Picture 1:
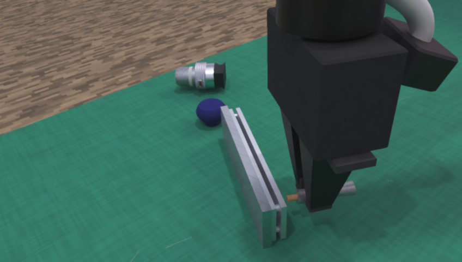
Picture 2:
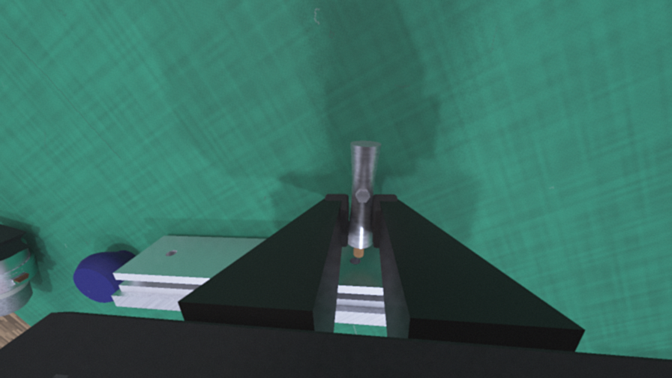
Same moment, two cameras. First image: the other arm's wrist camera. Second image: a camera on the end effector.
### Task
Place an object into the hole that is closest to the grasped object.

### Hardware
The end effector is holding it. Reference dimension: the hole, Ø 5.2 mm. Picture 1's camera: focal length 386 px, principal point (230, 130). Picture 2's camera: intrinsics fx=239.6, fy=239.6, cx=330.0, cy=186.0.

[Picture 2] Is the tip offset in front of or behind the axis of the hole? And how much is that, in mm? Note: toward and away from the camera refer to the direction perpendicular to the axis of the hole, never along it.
4.1 mm in front
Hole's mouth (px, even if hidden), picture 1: (277, 203)
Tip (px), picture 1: (286, 198)
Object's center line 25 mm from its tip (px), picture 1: (319, 193)
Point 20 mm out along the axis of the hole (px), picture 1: (302, 197)
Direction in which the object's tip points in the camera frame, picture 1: [-0.98, 0.14, -0.10]
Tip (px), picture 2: (358, 254)
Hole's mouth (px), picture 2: (355, 260)
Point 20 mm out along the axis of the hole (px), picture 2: (355, 224)
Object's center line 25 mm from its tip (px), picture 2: (361, 204)
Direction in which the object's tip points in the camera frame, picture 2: [-0.01, 0.93, 0.37]
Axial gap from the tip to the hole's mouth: 6.8 mm
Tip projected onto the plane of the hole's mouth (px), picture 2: (358, 266)
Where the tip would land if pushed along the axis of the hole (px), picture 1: (278, 200)
